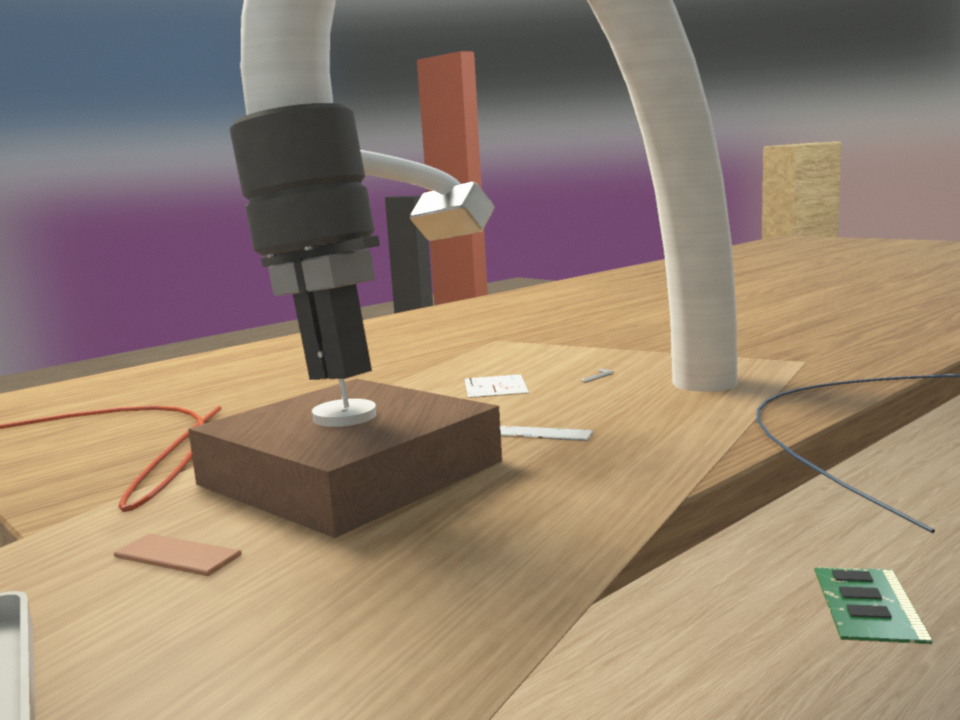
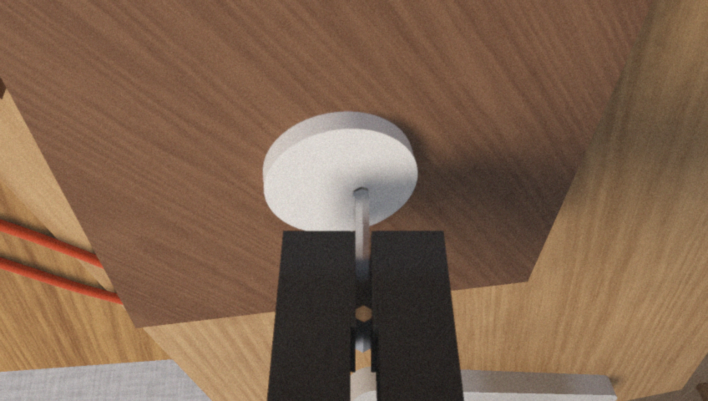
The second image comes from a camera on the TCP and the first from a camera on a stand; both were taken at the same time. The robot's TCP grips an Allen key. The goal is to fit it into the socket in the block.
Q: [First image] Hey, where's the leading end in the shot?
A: (346, 407)
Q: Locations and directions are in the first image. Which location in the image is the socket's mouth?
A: (344, 410)
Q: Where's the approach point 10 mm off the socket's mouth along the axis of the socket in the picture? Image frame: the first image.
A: (343, 393)
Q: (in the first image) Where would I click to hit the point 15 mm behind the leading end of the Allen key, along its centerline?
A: (341, 381)
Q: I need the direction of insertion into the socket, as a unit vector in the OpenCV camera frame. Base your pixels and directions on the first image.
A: [0.06, 0.97, 0.23]
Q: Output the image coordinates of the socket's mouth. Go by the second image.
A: (361, 193)
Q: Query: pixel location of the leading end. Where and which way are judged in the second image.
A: (362, 193)
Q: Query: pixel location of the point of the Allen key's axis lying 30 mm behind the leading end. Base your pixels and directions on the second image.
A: (363, 303)
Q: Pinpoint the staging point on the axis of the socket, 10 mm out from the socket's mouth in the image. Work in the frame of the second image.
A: (367, 225)
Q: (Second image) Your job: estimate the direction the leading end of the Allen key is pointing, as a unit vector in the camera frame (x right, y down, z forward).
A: [0.00, -0.76, 0.65]
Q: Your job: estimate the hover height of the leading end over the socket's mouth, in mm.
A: 1 mm
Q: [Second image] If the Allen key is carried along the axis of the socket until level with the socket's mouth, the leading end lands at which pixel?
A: (361, 188)
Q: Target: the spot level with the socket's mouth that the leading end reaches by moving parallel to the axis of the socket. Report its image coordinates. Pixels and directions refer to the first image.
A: (346, 409)
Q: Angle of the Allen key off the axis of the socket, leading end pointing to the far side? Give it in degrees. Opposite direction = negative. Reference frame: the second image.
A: 1
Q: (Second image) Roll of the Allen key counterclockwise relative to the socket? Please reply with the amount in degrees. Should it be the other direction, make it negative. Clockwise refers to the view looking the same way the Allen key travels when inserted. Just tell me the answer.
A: 1
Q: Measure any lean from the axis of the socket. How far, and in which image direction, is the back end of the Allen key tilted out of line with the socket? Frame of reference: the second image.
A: 8° to the left
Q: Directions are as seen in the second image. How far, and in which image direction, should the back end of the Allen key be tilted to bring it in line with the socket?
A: 8° to the right
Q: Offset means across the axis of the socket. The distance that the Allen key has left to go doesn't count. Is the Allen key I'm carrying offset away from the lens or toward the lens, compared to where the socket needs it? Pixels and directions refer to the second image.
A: It's offset toward the lens.
